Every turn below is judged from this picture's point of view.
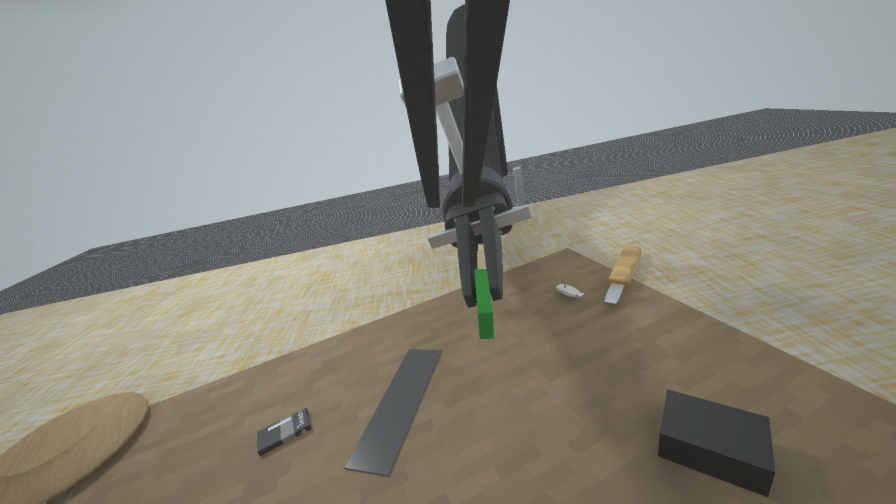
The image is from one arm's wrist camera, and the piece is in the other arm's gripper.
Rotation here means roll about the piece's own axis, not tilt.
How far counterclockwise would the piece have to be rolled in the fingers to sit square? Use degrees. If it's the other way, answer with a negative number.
14
